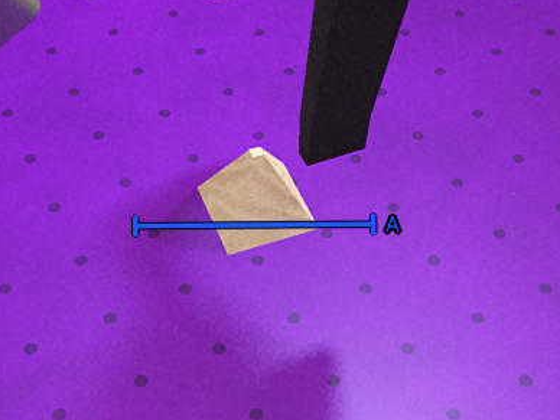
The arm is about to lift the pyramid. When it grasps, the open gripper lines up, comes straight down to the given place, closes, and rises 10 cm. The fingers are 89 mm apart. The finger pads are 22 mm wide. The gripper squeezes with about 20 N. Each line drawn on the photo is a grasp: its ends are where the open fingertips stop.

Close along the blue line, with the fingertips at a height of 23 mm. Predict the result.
The fingers miss it, and close on air.
